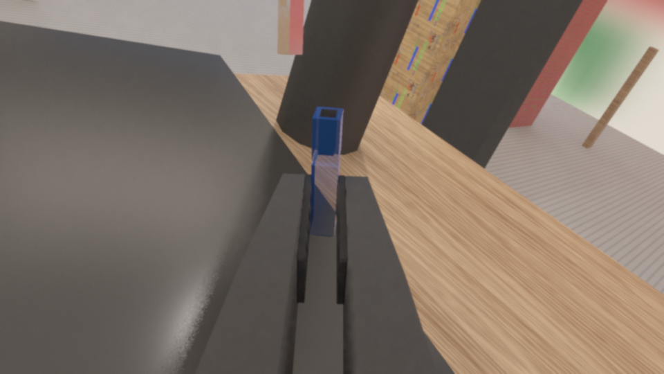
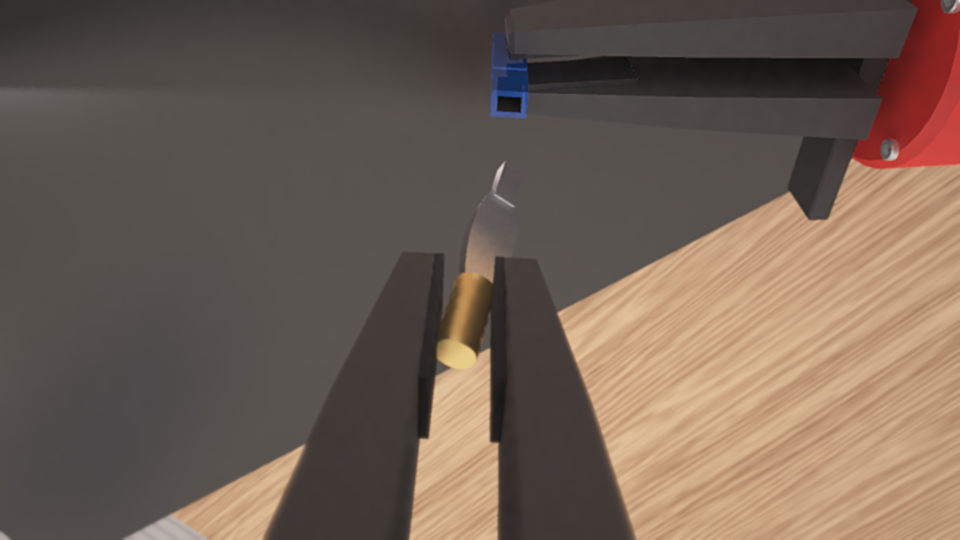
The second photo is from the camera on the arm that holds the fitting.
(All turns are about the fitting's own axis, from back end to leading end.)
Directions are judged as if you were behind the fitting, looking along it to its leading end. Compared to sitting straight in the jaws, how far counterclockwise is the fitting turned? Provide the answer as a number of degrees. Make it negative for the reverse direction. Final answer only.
-28.4
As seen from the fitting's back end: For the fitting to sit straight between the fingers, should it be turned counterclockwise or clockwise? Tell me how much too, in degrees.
counterclockwise, 28.4°
